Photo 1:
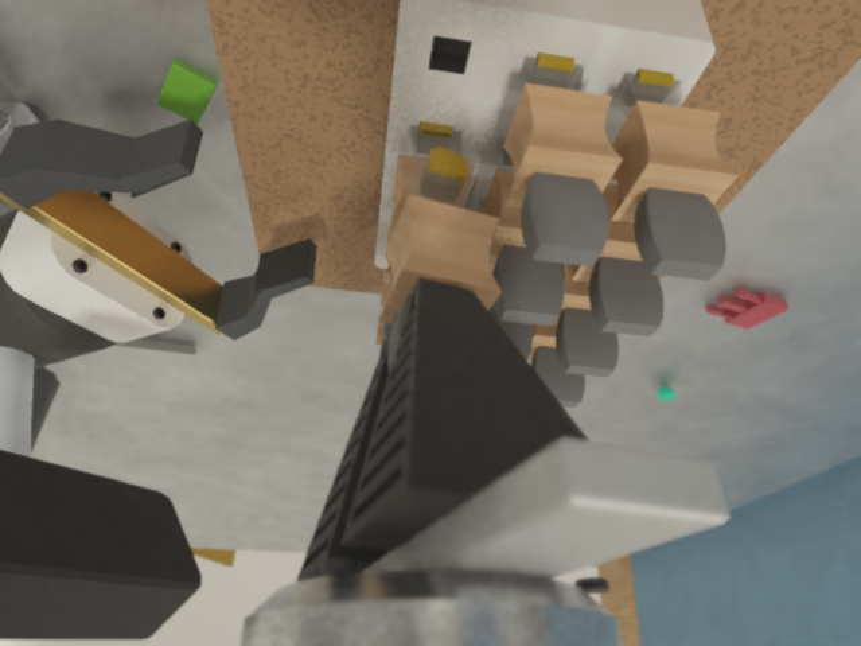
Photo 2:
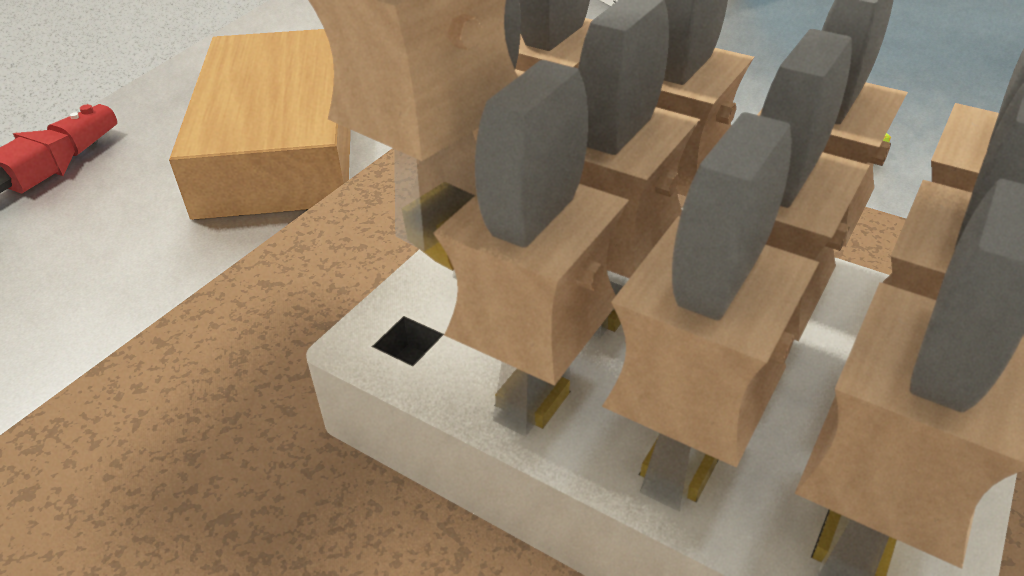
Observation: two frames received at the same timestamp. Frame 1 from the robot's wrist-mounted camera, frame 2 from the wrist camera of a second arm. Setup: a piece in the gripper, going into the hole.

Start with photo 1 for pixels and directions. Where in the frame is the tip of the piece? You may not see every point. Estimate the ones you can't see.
[444, 155]
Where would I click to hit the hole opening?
[449, 55]
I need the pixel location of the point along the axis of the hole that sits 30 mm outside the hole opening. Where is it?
[446, 135]
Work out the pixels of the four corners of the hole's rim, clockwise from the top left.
[433, 35], [472, 41], [464, 74], [428, 69]
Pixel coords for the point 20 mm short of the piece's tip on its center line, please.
[441, 209]
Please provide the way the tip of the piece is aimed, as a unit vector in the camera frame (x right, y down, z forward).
[0.04, -0.84, 0.54]
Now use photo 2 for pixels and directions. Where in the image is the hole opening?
[408, 340]
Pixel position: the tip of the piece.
[452, 259]
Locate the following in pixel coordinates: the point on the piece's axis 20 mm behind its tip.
[436, 157]
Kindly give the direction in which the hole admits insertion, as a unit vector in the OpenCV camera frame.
[0.02, 0.75, 0.66]
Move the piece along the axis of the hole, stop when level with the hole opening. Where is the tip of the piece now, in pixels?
[461, 359]
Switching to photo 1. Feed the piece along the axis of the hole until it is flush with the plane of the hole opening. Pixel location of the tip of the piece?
[446, 92]
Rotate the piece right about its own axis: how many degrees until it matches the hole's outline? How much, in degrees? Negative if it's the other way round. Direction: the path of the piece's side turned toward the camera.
-10
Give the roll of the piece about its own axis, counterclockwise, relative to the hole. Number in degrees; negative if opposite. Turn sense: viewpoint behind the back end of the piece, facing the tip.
-10
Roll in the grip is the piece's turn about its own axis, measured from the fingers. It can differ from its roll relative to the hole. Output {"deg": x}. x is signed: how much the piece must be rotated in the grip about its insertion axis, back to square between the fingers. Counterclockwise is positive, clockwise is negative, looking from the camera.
{"deg": -3}
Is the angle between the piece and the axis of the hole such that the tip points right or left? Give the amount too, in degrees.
0 degrees
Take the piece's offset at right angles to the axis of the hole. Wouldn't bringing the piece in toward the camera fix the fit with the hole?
Yes
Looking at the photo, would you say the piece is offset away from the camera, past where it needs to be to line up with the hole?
Yes
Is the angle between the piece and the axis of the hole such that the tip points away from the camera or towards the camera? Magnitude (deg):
Away, 4 degrees
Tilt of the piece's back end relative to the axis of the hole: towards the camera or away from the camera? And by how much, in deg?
Towards, 4 degrees
